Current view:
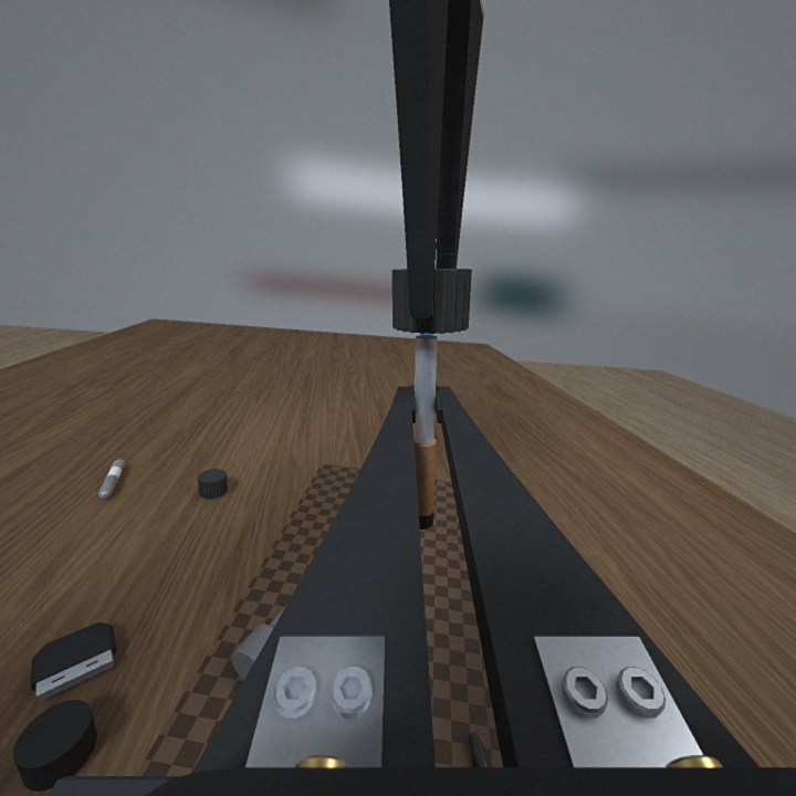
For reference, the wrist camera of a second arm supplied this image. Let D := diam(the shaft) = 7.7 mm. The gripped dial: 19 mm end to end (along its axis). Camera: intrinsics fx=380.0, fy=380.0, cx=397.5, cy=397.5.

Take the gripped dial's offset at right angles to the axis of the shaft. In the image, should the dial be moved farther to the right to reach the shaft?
No

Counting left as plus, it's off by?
-1 mm

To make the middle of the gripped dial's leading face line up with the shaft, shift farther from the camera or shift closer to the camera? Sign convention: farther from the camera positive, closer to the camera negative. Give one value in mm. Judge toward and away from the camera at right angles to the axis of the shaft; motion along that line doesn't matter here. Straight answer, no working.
-3

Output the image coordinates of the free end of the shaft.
x=426, y=337

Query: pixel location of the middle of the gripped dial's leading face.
x=430, y=327

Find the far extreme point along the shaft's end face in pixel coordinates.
x=426, y=334

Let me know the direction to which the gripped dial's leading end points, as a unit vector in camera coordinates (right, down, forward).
[0.01, 0.94, 0.34]

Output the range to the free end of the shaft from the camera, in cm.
13.6 cm

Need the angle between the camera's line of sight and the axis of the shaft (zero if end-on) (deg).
79 degrees

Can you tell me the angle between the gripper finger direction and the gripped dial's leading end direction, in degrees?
1 degree

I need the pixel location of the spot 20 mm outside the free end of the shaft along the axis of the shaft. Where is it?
x=428, y=277

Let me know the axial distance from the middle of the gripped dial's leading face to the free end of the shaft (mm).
3 mm

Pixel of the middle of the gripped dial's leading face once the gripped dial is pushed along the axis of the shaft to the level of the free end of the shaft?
x=430, y=335

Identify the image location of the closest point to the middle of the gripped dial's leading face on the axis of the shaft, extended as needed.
x=426, y=328
